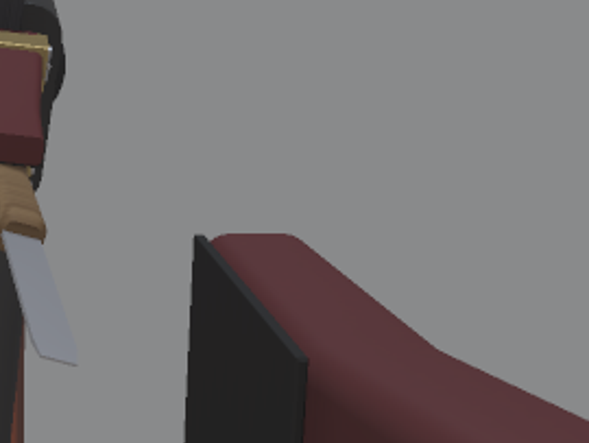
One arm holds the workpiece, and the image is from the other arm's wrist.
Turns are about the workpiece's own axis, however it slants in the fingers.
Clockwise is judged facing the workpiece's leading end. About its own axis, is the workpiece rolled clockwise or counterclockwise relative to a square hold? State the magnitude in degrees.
Clockwise, 10 degrees
